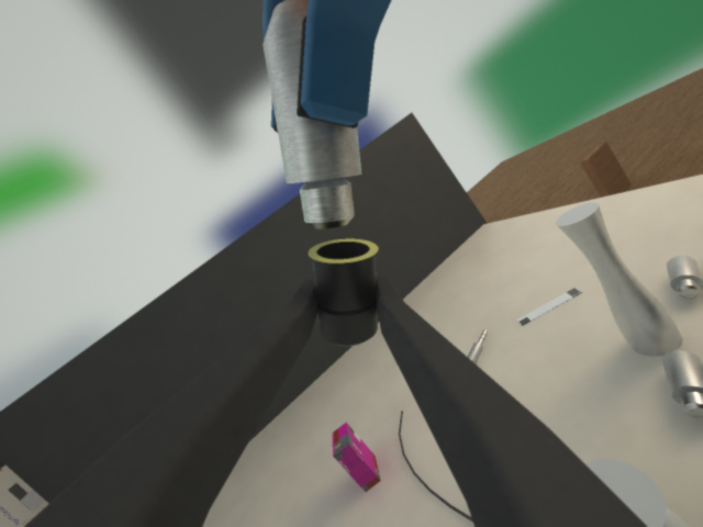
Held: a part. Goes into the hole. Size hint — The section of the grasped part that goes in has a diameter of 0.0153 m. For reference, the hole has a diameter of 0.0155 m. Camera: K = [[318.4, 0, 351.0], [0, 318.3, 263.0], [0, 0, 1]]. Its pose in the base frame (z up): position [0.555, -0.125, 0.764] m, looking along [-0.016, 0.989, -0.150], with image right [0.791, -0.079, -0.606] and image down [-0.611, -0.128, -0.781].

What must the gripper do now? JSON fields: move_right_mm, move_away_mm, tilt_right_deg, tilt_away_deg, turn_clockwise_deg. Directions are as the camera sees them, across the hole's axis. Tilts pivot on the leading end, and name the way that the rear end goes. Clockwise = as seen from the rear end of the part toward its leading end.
{"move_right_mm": 3.2, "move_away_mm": -8.3, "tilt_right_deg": 3, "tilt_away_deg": -5, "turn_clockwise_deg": 0}

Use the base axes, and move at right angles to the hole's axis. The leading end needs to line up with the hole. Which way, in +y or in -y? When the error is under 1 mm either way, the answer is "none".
-y

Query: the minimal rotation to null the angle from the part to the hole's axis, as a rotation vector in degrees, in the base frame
[5, 3, -2]

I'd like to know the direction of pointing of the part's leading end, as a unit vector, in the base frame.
[-0.49, 0.16, -0.85]

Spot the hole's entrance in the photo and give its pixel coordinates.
(343, 249)

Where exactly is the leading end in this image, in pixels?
(330, 225)

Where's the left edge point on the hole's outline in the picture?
(316, 252)

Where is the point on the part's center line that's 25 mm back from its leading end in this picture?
(318, 138)

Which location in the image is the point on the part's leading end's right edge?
(347, 223)

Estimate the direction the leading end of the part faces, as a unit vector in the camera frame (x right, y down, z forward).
[0.11, 0.95, 0.29]

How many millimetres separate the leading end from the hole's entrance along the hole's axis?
5 mm

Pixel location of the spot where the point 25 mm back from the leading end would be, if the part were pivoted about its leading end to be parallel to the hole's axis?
(323, 138)

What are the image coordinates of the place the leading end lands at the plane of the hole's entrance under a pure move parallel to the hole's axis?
(332, 241)
